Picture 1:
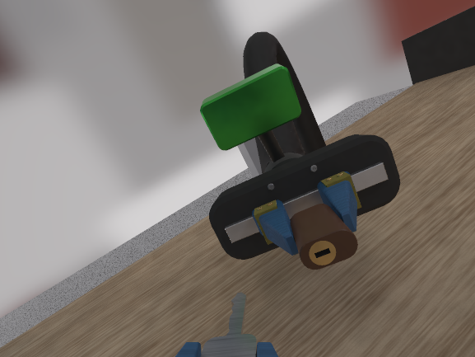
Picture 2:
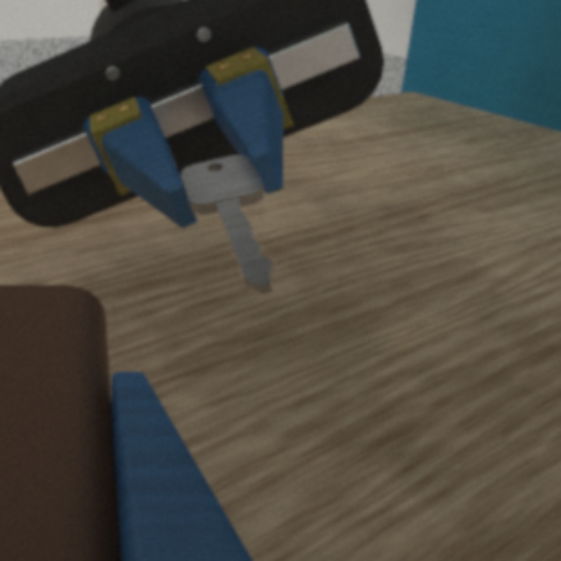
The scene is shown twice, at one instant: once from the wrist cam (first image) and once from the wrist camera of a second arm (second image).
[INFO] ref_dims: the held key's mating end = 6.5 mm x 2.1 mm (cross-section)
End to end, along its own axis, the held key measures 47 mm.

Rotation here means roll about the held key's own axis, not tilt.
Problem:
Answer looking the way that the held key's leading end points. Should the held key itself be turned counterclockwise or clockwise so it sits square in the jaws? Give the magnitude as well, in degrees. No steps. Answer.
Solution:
9° clockwise
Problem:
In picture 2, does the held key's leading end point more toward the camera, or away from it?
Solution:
toward
